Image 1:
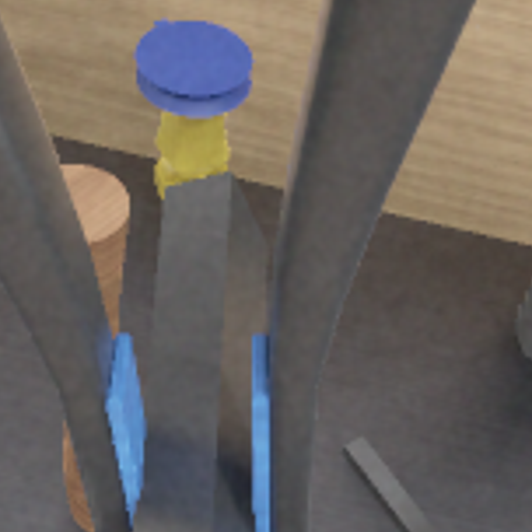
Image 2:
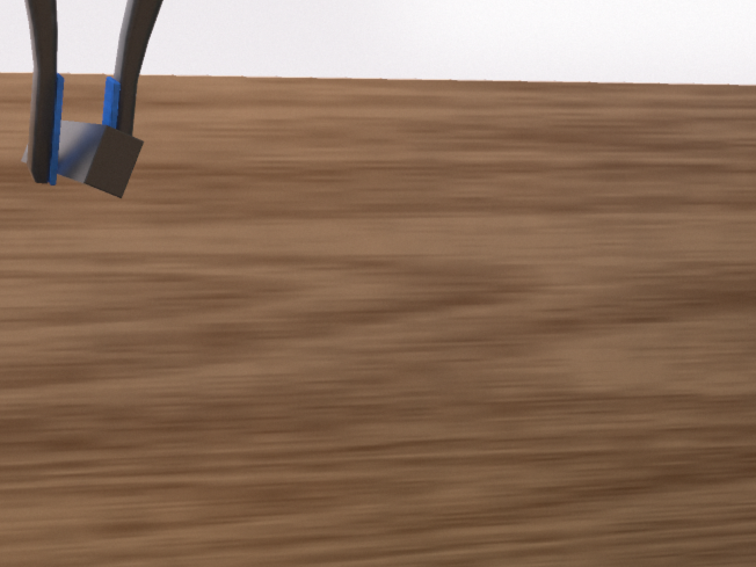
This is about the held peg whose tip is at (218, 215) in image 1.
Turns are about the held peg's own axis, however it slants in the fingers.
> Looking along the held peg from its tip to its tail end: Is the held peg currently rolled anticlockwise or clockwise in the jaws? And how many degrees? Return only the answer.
clockwise, 19°
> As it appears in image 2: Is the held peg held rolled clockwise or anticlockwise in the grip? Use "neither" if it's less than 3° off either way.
clockwise
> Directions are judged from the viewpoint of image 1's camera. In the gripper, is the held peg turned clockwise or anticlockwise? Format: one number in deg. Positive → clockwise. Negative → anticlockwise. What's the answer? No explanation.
-19
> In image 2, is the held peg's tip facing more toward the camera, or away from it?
toward
